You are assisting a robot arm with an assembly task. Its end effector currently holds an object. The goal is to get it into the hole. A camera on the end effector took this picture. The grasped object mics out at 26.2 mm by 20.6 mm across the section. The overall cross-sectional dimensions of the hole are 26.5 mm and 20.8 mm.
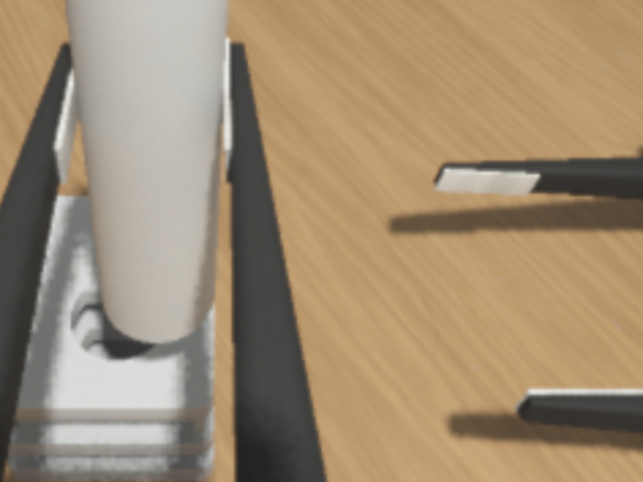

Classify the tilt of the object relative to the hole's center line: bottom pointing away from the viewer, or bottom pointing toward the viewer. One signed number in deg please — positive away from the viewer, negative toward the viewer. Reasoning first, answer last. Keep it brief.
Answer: Bottom at (158, 290)
50 mm back along its center line: (153, 149)
If it were straight, that would be at (147, 142)
The difference has a component of 7.4 px toward the viewer
At about 3.85 px/mm, that's 7.4 / 3.85 = 1.9 mm
Its upper end leans asin(1.9 / 50) = 2° that way, so its bottom points away from the viewer
=> 2
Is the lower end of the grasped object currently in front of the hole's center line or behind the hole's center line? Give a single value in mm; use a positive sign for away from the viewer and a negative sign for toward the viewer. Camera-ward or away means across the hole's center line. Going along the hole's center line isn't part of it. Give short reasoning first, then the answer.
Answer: Bottom at (158, 290), hole at (120, 315)
Gap along the axis ≈ 32.0 mm
Pushed straight in, it lands at (164, 361)
Its miss has a component of 52.3 px toward the viewer
Scale that way ≈ 3.46 px/mm
Offset = 52.3 / 3.46 = 15.1 mm
=> -15.1
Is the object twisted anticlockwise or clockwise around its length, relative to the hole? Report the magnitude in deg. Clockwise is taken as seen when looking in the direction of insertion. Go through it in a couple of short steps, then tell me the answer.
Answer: Across its bottom, its midline runs from (102, 289) to (215, 290)
Matched to the hole, that would run from (102, 289) to (215, 290)
So it's rolled about 0°
=> 0 deg
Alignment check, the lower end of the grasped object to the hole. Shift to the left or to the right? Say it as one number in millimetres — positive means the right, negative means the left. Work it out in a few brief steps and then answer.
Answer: Bottom at (158, 290), hole at (120, 315)
Gap along the axis ≈ 32.0 mm
Pushed straight in, it lands at (164, 361)
Its miss has a component of 38.7 px to the right
Scale that way ≈ 3.86 px/mm
Offset = 38.7 / 3.86 = 10.0 mm
=> -10.0
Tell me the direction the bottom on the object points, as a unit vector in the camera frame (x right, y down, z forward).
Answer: [-0.03, 0.73, 0.68]
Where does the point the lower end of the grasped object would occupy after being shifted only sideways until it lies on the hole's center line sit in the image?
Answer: (110, 242)
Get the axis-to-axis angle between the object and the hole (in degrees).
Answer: 2 deg
